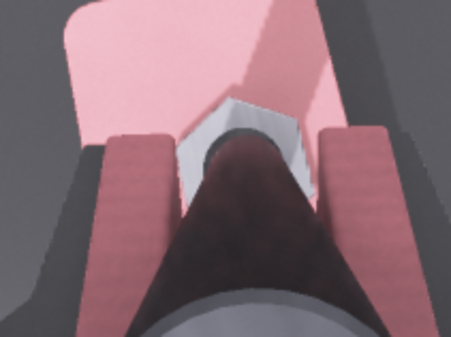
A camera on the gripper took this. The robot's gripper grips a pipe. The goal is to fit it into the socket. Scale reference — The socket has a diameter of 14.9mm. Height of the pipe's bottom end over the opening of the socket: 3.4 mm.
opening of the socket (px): (244, 170)
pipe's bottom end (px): (247, 174)
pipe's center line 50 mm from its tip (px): (249, 216)
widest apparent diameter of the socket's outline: 88 px
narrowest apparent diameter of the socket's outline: 83 px
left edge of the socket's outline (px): (202, 170)
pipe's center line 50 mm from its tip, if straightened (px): (253, 216)
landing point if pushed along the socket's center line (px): (247, 172)
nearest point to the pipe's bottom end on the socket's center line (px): (244, 172)
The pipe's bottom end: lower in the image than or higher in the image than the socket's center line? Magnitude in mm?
lower, 0.3 mm
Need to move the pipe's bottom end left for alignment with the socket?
yes
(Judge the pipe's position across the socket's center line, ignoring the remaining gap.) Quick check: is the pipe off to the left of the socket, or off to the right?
It's off to the right.
